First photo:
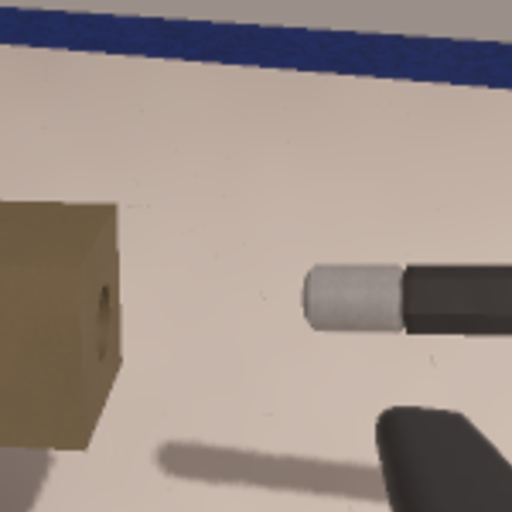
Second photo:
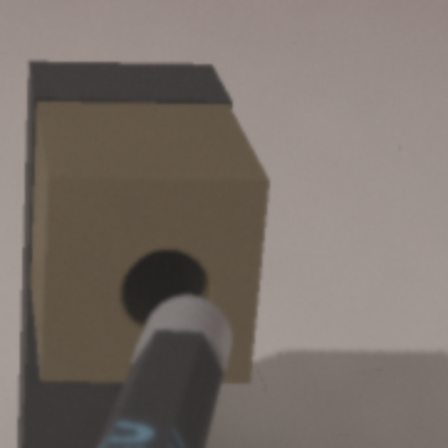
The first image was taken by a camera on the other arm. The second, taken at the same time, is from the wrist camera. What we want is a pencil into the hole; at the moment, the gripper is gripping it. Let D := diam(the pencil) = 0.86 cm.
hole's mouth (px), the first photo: [105, 323]
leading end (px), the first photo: [309, 297]
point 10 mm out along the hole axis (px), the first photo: [179, 326]
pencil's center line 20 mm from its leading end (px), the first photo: [468, 299]
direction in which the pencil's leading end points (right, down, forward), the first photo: [-0.93, 0.04, 0.36]
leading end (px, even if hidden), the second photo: [188, 336]
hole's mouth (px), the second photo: [166, 292]
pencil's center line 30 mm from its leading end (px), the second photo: [158, 424]
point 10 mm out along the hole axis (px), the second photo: [175, 324]
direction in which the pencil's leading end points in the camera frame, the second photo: [0.19, -0.36, 0.91]
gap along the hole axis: 27.0 mm
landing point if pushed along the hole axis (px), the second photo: [161, 249]
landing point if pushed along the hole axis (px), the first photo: [102, 289]

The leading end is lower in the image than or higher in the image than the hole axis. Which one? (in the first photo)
higher

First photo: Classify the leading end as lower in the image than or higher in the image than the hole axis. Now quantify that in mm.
higher, 4.4 mm

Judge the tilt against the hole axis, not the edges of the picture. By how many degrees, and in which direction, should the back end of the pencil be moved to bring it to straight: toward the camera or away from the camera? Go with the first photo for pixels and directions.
13°, away from the camera

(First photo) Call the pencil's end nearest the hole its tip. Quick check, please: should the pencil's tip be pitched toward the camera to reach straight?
Yes

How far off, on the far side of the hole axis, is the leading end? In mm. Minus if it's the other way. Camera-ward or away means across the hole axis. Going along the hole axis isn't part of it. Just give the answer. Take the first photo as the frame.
-2.8

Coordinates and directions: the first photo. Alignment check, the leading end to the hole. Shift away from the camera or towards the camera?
away

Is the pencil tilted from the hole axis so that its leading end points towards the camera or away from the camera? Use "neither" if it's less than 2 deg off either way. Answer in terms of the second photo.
away

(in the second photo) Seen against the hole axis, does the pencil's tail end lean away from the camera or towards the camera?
towards
